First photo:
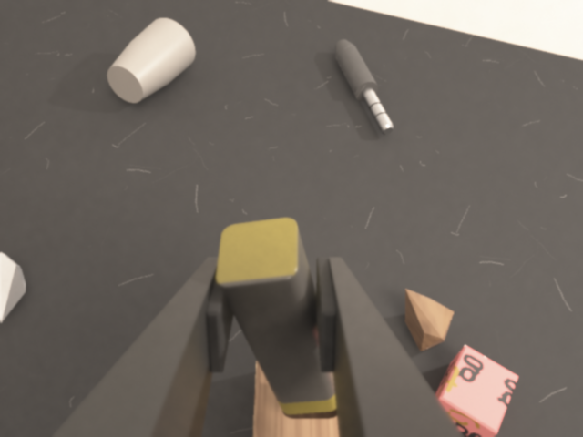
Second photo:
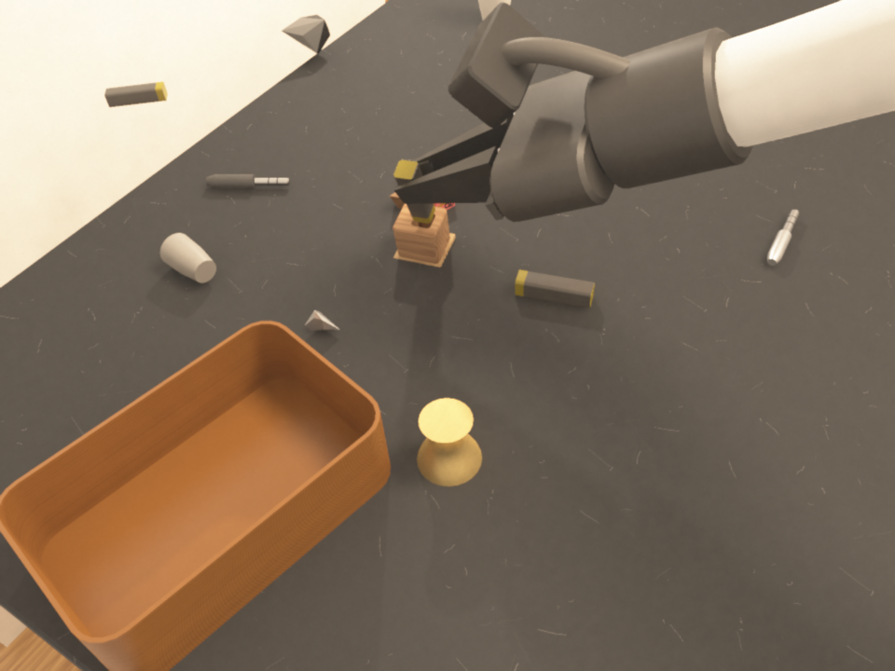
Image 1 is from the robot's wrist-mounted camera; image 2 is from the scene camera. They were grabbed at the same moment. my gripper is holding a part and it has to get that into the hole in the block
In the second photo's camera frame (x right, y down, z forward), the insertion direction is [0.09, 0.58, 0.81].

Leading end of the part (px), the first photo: (309, 385)
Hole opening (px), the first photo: (310, 389)
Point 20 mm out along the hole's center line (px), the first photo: (312, 355)
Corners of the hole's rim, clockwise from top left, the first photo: (281, 362), (338, 362), (341, 418), (281, 418)
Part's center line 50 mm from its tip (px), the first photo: (263, 266)
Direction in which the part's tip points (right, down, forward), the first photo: [0.20, 0.67, 0.72]
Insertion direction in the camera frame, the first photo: [0.00, 0.64, 0.77]
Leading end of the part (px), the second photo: (424, 214)
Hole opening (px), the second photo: (423, 219)
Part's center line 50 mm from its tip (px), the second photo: (407, 173)
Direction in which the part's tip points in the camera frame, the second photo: [0.20, 0.42, 0.88]
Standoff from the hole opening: 7 mm
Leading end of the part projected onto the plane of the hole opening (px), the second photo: (425, 220)
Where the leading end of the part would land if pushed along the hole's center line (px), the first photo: (308, 395)
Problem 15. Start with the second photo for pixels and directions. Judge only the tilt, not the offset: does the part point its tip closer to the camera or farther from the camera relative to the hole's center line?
Farther
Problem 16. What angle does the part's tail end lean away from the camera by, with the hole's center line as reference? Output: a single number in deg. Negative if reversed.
-9
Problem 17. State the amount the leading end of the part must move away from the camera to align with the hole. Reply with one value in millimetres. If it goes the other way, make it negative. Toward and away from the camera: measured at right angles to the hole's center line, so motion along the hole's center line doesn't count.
1
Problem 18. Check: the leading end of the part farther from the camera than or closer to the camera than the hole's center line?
Closer
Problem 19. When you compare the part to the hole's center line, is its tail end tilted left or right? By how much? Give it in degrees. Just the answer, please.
Left, 8°
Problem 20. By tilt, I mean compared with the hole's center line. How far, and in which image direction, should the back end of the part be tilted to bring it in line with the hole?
8° to the right
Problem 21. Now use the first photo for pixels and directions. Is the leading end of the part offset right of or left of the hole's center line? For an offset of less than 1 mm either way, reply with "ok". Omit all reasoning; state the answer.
ok
